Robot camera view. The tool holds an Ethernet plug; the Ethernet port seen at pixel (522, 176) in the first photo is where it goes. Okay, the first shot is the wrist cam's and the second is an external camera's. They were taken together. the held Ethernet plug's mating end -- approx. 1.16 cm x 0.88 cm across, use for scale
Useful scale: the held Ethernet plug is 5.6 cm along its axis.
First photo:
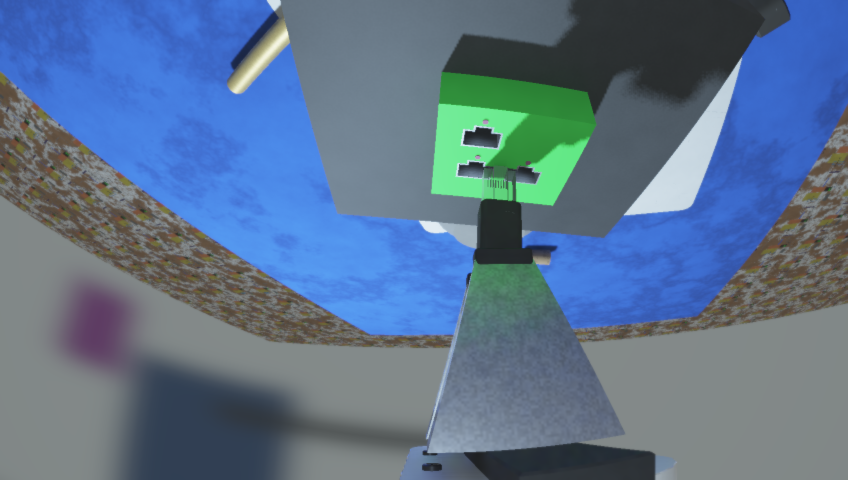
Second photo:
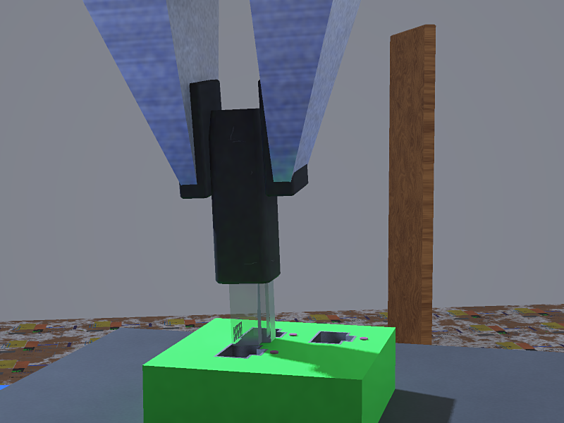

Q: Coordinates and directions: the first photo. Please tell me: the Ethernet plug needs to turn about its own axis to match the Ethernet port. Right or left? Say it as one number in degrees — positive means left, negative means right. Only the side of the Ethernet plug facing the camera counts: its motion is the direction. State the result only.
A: -2
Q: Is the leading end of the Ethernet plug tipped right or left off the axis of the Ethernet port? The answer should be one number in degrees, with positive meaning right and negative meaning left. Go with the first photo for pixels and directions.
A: 1
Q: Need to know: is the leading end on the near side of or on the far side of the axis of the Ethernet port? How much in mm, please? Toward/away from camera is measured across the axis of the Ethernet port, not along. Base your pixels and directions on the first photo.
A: Near side, 2.6 mm
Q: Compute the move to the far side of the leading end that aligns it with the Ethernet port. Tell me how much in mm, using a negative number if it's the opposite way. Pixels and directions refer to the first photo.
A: 2.6
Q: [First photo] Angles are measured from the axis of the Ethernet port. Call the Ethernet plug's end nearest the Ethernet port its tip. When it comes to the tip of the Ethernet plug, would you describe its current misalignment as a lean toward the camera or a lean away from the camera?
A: Toward
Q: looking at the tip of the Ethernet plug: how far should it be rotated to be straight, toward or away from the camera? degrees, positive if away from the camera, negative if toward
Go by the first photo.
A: +2°
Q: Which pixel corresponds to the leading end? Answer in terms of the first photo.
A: (498, 174)
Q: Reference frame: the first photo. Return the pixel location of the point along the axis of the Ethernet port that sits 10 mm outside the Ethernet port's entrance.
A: (524, 198)
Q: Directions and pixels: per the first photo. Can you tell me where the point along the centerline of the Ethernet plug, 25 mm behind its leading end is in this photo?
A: (498, 234)
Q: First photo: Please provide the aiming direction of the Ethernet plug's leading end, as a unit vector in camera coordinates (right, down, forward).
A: [0.09, -0.90, 0.43]
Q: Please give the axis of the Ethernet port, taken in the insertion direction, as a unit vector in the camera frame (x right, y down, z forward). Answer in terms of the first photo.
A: [0.08, -0.88, 0.46]
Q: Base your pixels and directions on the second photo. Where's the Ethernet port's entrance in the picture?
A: (238, 350)
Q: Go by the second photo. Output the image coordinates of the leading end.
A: (251, 340)
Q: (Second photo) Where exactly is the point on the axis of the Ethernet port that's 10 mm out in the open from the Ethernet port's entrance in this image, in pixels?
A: (238, 308)
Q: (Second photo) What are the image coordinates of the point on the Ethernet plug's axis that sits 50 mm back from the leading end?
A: (242, 133)
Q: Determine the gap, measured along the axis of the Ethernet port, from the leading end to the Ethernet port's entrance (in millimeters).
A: 0.3 mm
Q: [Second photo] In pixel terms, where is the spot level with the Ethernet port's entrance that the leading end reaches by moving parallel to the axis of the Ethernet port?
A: (251, 341)
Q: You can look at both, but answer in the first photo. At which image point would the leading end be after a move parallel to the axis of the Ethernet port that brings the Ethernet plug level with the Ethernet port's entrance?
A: (498, 173)
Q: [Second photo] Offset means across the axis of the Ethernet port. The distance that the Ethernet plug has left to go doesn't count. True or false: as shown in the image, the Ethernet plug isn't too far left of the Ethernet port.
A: True
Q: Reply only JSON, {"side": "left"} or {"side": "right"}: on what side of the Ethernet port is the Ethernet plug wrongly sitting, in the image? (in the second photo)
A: {"side": "right"}
